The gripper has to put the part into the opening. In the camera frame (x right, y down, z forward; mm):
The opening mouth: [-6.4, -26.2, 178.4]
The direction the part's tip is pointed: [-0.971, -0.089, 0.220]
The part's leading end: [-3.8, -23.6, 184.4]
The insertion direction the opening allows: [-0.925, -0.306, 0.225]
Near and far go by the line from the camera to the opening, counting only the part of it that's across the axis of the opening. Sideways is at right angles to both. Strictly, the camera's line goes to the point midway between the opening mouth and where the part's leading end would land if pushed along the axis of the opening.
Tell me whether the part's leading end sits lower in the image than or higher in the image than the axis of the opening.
Lower

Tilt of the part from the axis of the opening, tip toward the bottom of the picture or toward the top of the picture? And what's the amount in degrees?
12.6° down

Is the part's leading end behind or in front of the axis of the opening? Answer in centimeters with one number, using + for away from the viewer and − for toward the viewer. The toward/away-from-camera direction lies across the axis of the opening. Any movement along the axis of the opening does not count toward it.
0.62

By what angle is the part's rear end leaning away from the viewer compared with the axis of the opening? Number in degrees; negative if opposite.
1.6
